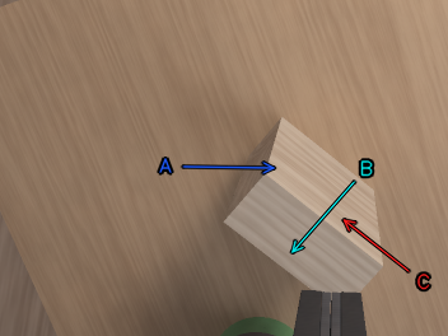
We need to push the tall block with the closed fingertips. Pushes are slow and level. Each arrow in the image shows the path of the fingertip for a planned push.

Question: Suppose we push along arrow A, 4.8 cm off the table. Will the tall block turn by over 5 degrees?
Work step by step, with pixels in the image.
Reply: The push goes from (183, 166) to (273, 168).
In the image, it goes mostly right.
The center of mass is at (308, 203). Projected to the push's height, it's at (307, 208).
The push's line passes above the center of mass.
Pushing right, above the center of mass, turns it clockwise.
Answer: Yes
